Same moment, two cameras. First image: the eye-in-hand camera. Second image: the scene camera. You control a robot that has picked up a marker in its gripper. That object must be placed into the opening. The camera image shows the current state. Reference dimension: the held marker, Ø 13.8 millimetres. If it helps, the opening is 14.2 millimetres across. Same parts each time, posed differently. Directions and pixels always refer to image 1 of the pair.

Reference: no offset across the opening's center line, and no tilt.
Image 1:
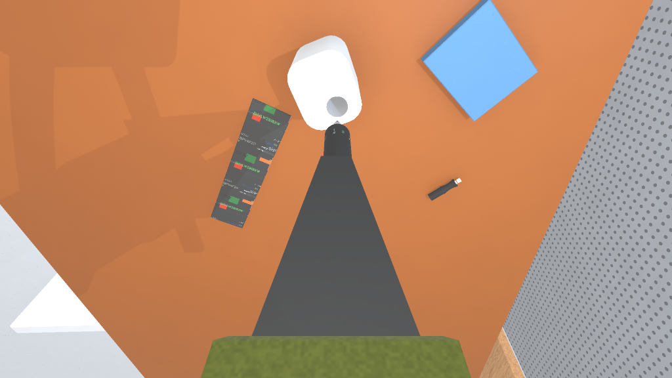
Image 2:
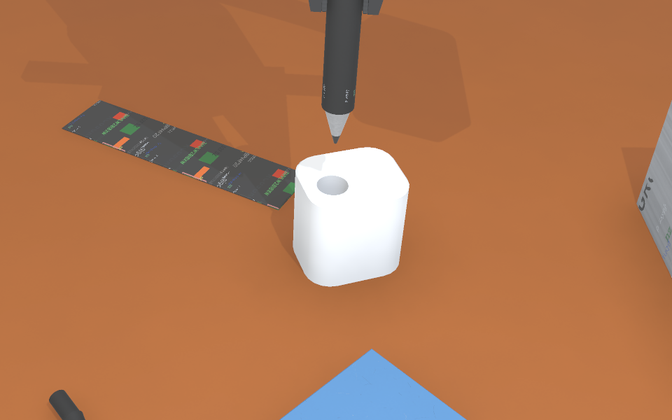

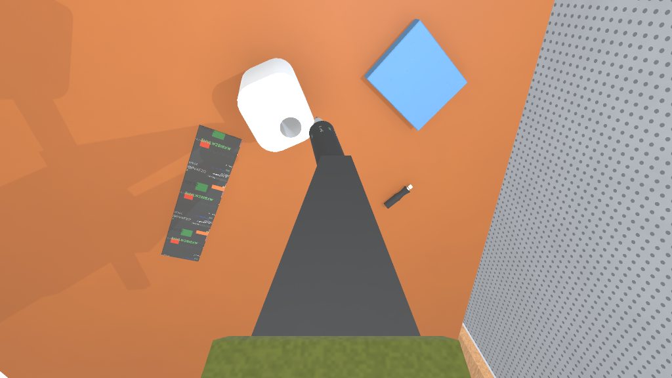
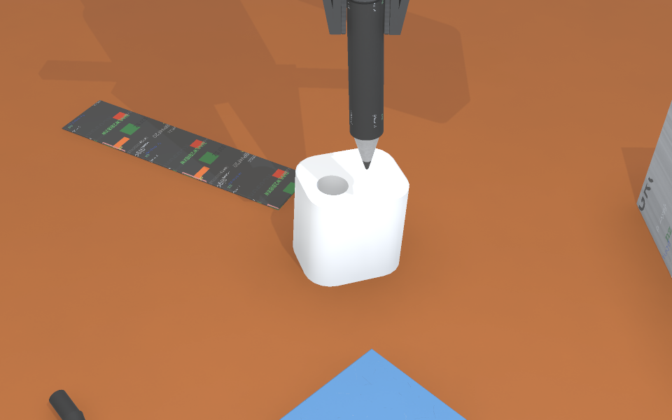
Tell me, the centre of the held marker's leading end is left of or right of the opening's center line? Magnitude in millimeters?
17.2 mm right

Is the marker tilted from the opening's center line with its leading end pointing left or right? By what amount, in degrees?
1 deg right

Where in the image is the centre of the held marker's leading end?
[316, 117]

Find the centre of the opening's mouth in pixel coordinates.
[290, 127]

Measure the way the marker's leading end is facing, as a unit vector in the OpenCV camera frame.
[-0.19, -0.60, 0.78]
